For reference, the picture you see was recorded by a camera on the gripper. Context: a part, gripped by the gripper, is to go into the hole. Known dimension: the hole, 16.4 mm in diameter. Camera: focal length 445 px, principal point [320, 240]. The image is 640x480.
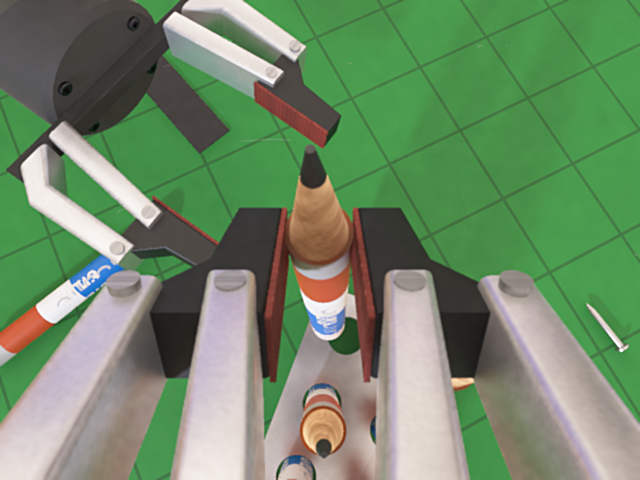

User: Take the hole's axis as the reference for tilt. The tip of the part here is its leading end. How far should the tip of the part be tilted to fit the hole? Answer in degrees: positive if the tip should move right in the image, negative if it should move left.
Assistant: -2°
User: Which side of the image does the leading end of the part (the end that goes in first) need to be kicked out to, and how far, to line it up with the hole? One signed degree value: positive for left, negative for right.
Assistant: 2°
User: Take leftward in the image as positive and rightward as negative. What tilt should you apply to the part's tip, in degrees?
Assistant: 2°
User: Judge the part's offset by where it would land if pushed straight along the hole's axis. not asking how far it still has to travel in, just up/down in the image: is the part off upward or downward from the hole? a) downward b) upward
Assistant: b
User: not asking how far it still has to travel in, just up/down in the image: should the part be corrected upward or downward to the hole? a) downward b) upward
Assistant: a
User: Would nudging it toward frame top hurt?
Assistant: Yes
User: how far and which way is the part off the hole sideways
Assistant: 8 mm left
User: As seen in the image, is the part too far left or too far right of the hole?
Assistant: Too far left
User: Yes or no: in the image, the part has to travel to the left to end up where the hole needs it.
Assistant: No
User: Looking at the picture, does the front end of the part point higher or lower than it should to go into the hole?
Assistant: lower
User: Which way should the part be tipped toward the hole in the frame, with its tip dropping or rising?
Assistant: rising
